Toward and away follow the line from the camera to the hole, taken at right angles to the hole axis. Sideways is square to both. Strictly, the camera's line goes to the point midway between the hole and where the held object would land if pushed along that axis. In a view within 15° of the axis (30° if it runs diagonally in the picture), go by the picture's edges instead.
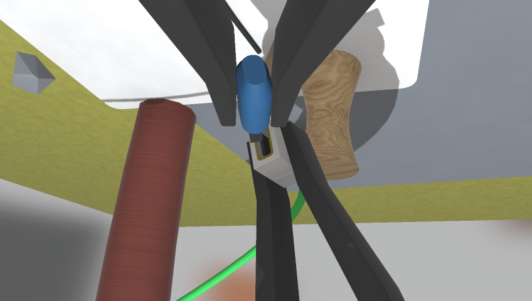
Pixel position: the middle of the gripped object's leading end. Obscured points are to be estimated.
[253, 127]
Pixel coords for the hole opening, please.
[262, 141]
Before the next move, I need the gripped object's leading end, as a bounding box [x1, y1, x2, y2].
[244, 112, 262, 143]
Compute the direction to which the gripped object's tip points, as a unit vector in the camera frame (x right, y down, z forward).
[-0.04, 0.34, 0.94]
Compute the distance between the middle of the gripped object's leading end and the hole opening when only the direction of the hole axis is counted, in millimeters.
5.4 mm
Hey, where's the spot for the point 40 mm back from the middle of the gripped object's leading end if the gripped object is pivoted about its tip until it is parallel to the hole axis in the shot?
[178, 70]
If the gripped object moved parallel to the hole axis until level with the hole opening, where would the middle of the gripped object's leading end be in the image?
[260, 133]
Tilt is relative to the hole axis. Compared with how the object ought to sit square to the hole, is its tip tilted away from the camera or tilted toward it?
Away from the camera
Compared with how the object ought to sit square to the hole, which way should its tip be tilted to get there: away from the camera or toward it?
Toward it
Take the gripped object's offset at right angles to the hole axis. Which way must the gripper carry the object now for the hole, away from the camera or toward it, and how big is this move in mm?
Toward the camera, 3.4 mm.
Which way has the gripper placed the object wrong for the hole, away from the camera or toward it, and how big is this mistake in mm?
Away from the camera, 3.4 mm.
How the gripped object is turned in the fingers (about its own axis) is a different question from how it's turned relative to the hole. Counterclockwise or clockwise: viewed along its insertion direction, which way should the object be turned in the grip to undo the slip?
It should be turned clockwise in the grip.
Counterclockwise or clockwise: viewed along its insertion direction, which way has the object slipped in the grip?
It has slipped counterclockwise in the grip.
